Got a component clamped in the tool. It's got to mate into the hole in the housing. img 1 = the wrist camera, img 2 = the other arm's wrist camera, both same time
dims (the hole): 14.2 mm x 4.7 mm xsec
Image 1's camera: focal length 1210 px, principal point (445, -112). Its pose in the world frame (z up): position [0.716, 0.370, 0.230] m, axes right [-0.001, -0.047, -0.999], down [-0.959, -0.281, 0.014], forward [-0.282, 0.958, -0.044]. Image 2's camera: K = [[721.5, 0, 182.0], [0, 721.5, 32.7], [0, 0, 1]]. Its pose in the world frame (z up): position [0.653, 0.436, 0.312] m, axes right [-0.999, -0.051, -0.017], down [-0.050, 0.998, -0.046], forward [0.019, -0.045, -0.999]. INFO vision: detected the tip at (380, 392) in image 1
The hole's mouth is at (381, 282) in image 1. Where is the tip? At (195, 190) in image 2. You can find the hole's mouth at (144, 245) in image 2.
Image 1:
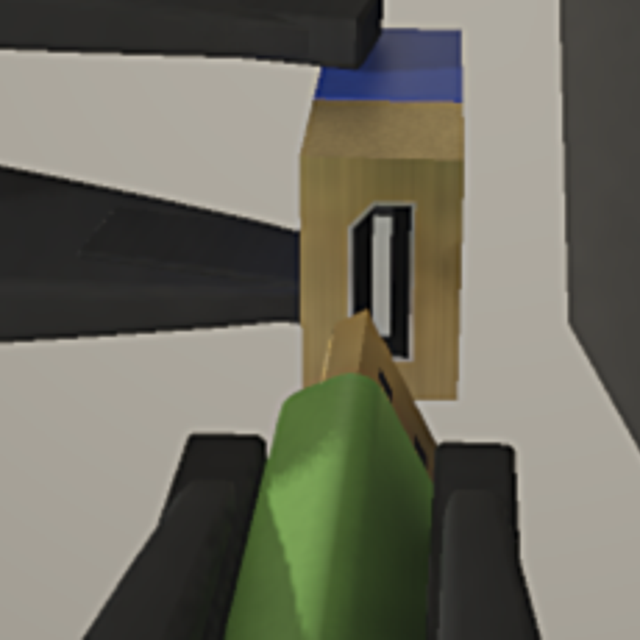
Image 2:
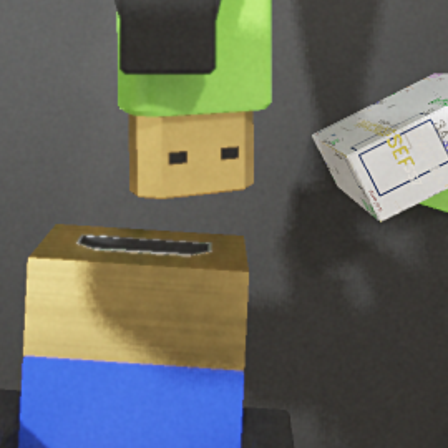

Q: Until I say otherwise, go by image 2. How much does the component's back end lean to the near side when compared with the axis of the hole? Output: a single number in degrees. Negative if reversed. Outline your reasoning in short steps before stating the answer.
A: If it were straight, the component would be seen about 78° from end-on
It's seen about 76° from end-on
Its back end leans 78 - 76 = 2° to the near side, so its tip points to the far side
So: 2

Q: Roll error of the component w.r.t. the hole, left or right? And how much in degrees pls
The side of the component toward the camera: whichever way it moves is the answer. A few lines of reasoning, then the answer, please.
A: Across its tip, its midline runs from (136, 197) to (251, 184)
Matched to the hole, that would run from (132, 190) to (259, 190)
So it's rolled about 26° right
So: right, 26°

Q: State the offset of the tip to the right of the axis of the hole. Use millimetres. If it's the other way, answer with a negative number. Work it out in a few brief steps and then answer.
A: Tip at (195, 190), hole at (144, 245)
Gap along the axis ≈ 6.4 mm
Pushed straight in, it lands at (193, 248)
Its miss has a component of 49.0 px right
Scale that way ≈ 9.05 px/mm
Offset = 49.0 / 9.05 = 5.4 mm
So: 5.4

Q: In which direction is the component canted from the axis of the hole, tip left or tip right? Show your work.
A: Tip at (195, 190)
10 mm back along its center line: (195, 100)
If it were straight, that would be at (200, 100)
The difference has a component of 5.1 px left
At about 9.06 px/mm, that's 5.1 / 9.06 = 0.6 mm
Its back end leans asin(0.6 / 10) = 3° that way, so its tip points right
So: right

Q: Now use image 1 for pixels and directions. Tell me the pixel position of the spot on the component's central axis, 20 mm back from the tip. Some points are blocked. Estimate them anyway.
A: (355, 599)

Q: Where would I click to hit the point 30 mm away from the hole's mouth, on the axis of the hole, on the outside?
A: (353, 593)

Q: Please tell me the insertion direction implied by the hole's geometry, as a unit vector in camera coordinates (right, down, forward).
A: [0.00, -0.28, 0.96]

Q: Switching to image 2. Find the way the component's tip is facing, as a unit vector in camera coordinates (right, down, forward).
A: [0.01, 1.00, 0.02]

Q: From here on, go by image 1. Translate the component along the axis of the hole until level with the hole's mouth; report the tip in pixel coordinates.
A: (384, 339)
